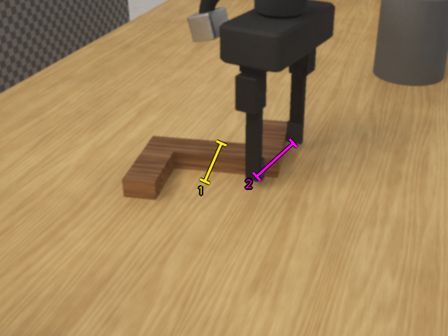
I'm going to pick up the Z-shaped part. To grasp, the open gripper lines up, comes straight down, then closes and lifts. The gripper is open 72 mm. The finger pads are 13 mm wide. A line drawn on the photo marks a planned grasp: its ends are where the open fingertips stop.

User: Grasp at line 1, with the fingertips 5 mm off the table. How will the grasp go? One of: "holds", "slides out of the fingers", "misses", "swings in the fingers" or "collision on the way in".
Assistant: holds
